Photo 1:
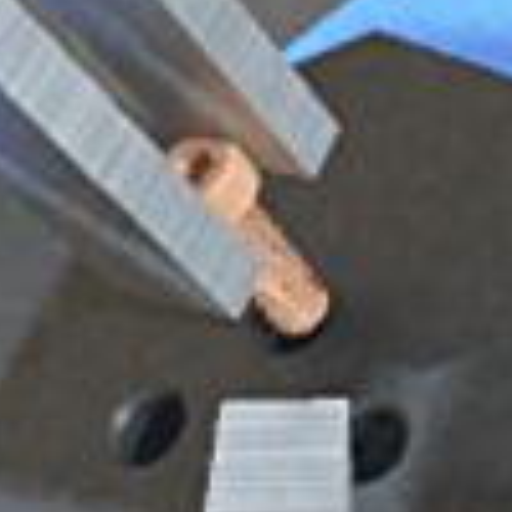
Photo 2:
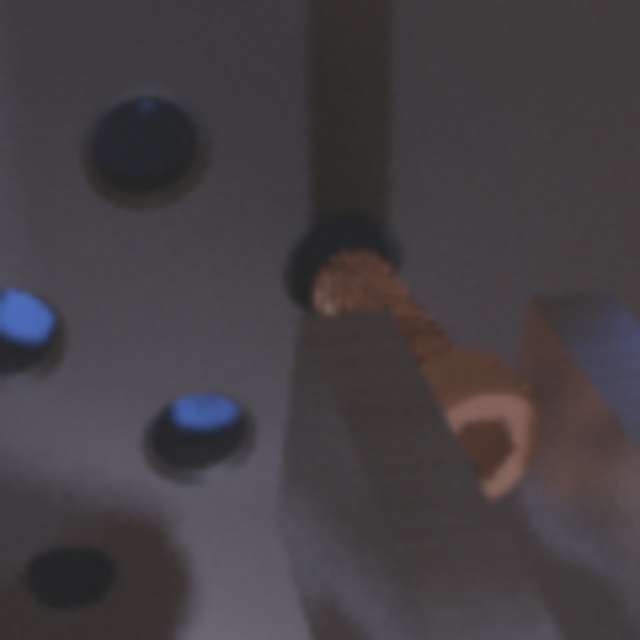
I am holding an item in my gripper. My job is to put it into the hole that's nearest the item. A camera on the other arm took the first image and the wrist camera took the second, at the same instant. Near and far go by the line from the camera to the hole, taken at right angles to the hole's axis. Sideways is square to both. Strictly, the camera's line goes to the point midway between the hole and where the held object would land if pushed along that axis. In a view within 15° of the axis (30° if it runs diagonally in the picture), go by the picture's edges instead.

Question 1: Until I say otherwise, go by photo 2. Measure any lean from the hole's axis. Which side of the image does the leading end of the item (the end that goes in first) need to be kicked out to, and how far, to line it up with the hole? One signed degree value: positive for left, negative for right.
-6°

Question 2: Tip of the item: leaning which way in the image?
Left

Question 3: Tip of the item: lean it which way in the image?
Right

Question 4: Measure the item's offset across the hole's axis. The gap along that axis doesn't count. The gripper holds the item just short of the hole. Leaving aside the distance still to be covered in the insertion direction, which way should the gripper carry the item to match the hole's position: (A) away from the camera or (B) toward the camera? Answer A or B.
B

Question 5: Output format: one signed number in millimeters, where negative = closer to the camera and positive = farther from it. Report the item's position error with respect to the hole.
1.4

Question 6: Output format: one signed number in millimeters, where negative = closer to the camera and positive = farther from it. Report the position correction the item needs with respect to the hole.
-1.4
